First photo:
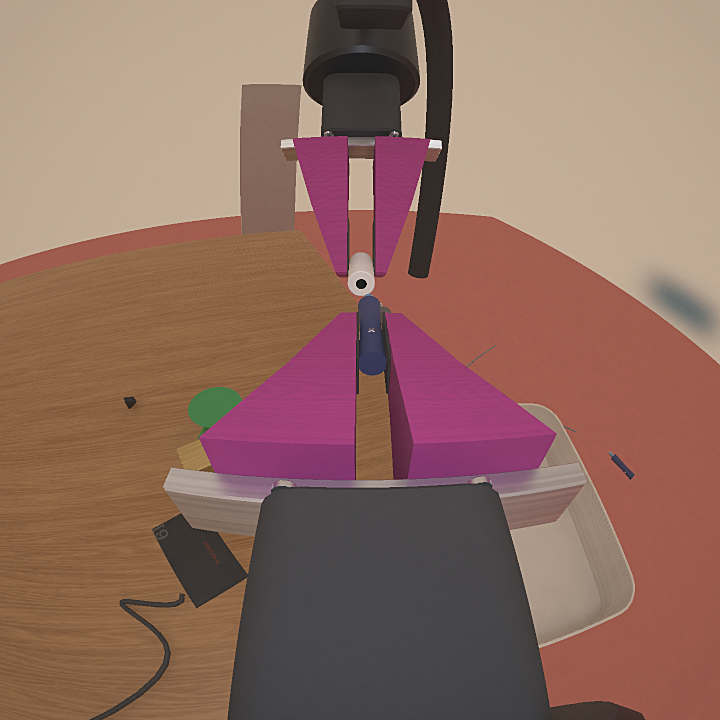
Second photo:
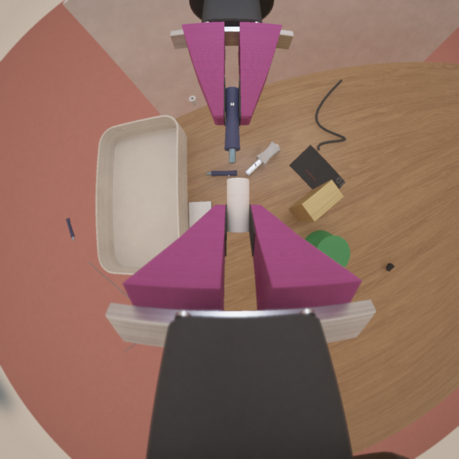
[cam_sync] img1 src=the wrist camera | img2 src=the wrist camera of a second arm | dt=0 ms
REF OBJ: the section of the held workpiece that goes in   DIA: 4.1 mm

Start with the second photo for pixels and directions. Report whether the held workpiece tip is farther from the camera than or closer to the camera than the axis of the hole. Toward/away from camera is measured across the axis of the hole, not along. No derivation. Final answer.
Farther
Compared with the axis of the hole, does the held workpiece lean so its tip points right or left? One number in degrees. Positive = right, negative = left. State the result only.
0
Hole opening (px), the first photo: (361, 284)
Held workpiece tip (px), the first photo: (368, 297)
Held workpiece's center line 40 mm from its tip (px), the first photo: (371, 348)
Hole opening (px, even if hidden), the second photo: (238, 179)
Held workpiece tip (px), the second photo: (232, 162)
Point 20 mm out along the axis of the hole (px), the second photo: (237, 145)
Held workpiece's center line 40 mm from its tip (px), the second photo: (232, 101)
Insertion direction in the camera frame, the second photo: [0.00, 1.00, 0.05]
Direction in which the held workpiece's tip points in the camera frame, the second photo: [0.00, 1.00, 0.05]
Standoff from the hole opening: 10.1 mm
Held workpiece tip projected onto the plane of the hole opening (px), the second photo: (232, 180)
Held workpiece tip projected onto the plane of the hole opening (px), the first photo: (368, 288)
